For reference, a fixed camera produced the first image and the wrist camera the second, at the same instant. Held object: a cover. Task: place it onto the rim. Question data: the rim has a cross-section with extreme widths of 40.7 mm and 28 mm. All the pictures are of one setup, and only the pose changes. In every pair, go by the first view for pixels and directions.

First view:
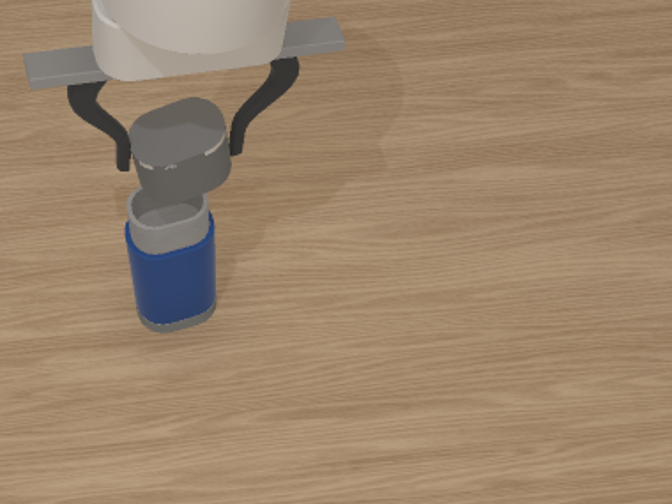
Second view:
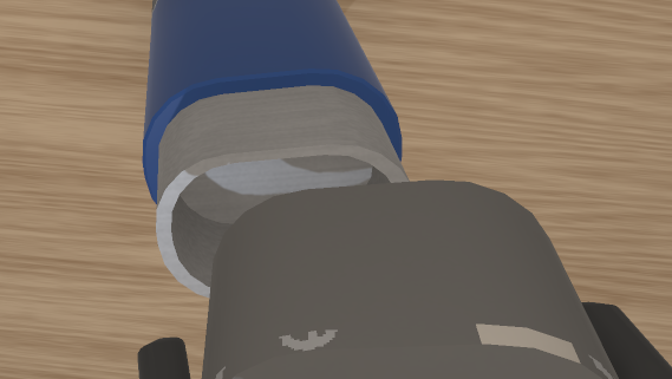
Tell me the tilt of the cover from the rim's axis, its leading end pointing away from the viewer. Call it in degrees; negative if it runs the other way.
2
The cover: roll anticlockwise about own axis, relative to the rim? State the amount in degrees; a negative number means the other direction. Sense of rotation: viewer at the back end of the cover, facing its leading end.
3
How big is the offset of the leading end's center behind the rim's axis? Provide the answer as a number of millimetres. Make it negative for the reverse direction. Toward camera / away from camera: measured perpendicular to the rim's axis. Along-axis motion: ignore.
4
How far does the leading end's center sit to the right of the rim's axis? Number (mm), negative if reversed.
10
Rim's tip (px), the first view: (167, 202)

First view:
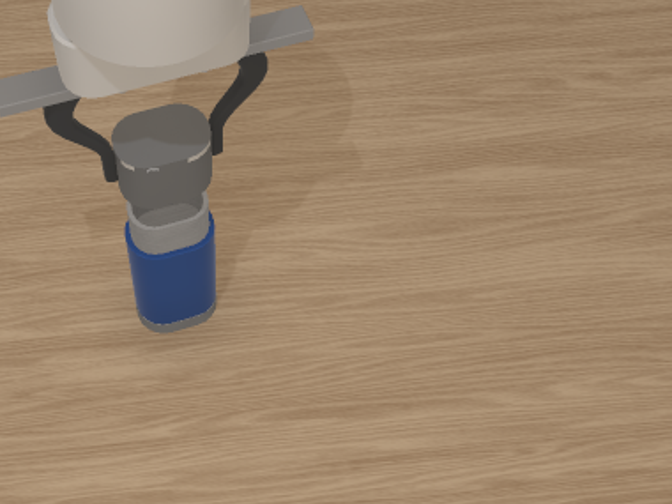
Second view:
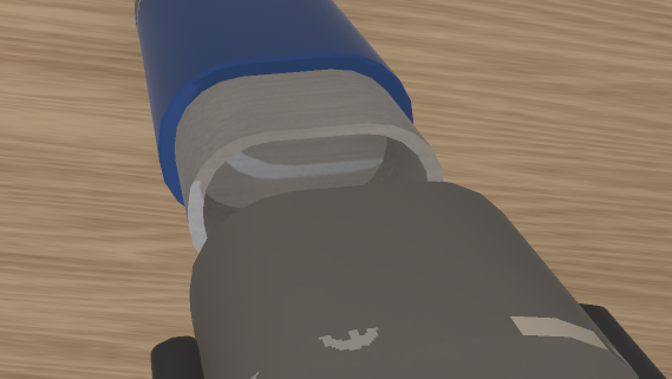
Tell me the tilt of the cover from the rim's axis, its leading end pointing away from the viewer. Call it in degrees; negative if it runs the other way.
0
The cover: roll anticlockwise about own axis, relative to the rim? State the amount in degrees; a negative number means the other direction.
0
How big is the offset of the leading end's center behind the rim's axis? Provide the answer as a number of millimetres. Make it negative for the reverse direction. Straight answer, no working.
0
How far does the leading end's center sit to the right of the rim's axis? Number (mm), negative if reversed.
0
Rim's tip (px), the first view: (167, 202)

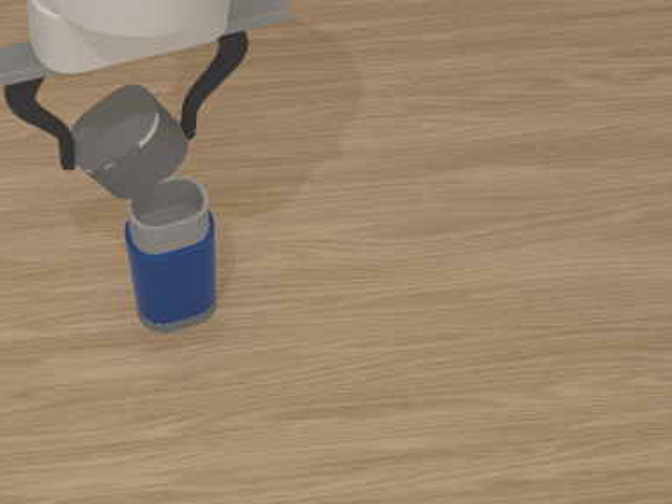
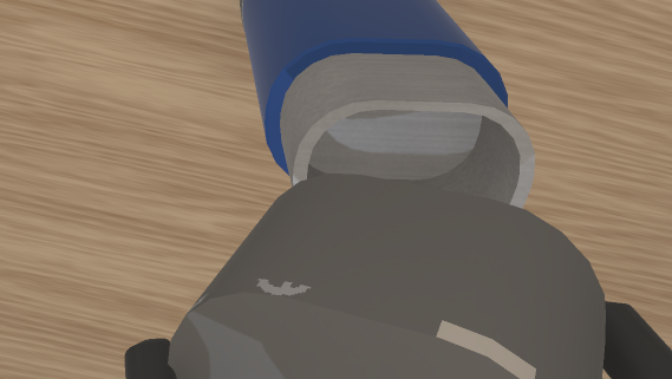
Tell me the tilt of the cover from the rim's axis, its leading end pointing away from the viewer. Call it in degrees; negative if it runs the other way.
6
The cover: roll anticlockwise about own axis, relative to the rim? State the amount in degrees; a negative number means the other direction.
5
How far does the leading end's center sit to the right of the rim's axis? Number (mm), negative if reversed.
-8
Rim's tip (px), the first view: (167, 202)

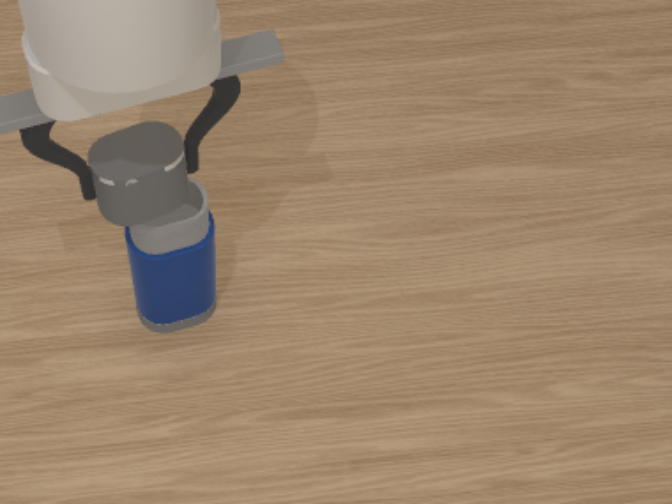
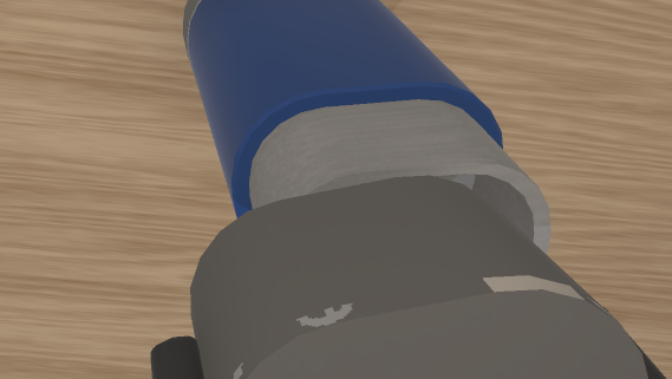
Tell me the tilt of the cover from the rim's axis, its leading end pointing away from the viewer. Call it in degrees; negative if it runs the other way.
-8
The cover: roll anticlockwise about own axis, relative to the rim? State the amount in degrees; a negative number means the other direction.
7
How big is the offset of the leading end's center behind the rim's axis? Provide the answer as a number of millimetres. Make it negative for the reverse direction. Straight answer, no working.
-2
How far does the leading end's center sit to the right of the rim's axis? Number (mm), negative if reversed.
-11
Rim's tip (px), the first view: (167, 202)

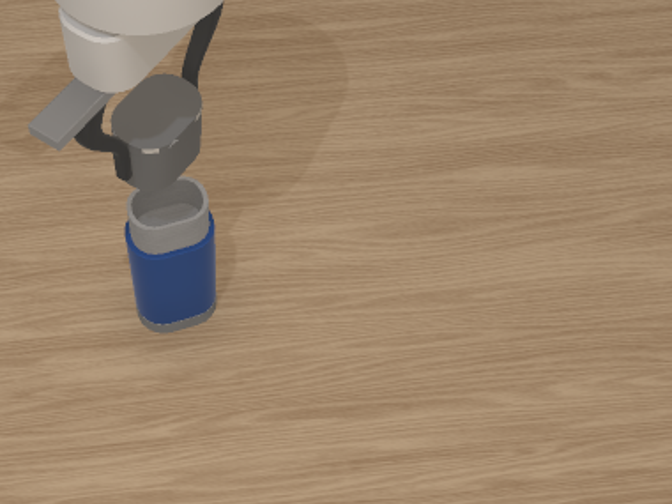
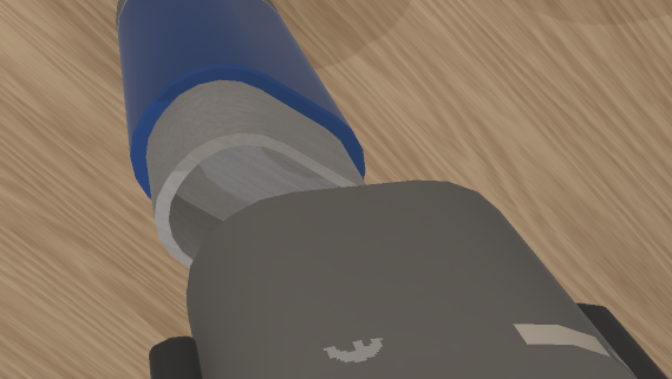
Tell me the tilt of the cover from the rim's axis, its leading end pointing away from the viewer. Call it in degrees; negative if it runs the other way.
0
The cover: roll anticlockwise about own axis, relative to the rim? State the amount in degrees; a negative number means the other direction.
37
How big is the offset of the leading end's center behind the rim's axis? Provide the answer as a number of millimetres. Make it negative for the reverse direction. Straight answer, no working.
9
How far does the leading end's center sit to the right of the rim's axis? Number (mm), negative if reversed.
-2
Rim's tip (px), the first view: (167, 202)
